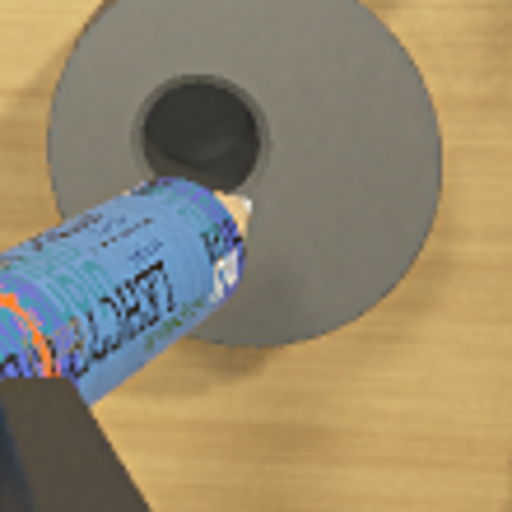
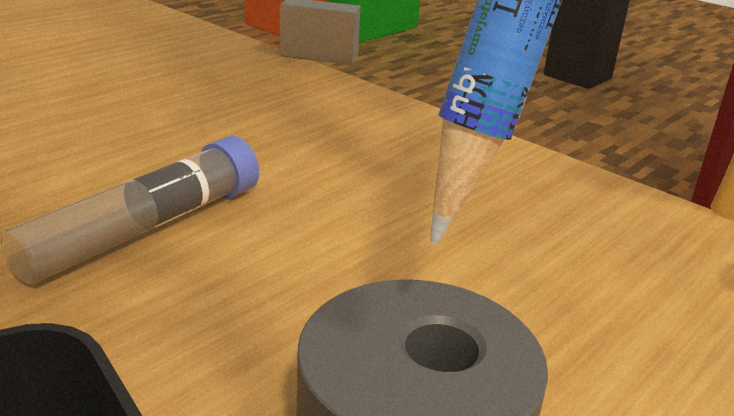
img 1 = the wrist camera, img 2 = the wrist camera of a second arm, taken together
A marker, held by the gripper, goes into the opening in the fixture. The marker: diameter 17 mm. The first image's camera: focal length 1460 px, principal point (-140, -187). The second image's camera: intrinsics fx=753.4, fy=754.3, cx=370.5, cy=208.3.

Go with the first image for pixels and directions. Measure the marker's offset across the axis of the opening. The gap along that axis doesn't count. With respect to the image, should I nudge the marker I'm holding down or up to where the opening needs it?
up
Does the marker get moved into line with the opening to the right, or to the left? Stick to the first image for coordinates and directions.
left
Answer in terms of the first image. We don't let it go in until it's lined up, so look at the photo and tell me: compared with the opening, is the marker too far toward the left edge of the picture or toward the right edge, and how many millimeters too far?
Toward the right edge, 5.2 mm
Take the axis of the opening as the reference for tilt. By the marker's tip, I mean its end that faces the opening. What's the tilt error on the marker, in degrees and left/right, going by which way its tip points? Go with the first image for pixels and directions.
21° right
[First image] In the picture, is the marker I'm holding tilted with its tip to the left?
No
